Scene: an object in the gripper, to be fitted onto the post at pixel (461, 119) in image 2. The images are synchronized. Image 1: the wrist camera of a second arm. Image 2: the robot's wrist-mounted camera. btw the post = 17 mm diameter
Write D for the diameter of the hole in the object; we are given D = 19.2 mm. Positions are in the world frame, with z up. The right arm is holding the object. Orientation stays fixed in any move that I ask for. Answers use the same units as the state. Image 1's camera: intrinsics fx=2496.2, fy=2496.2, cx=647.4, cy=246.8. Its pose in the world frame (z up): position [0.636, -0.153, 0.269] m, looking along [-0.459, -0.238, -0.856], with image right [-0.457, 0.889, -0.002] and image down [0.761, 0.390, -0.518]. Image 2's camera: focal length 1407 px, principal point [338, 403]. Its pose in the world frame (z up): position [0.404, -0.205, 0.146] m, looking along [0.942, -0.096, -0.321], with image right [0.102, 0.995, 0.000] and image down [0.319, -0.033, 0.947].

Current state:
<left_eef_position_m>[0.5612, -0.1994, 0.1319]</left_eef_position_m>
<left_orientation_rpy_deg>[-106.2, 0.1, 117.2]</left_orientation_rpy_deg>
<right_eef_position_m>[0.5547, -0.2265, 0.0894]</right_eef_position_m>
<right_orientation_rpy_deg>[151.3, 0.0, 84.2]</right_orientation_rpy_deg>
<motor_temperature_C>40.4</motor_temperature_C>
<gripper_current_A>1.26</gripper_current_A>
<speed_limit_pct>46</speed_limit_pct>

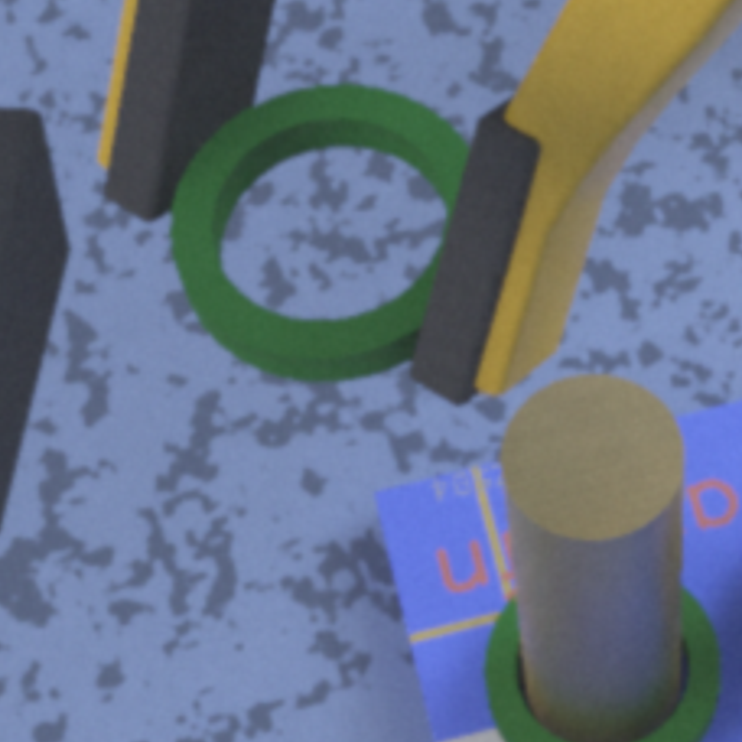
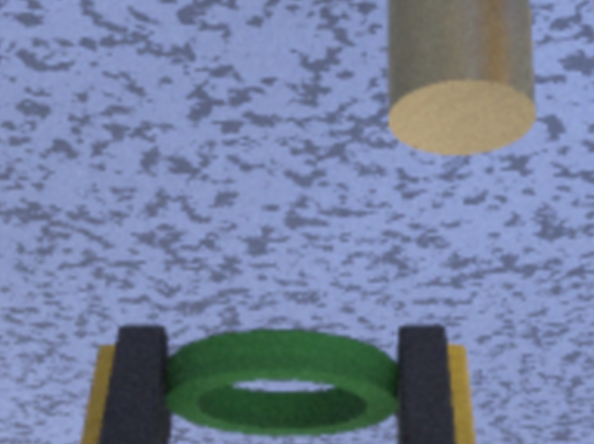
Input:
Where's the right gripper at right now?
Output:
[0.5547, -0.2265, 0.0894]
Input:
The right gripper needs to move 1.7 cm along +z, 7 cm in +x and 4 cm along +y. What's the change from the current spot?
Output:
[0.0700, 0.0400, 0.0170]
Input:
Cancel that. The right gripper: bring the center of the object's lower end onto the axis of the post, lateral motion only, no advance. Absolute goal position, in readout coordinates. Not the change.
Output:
[0.5502, -0.2054, 0.0894]
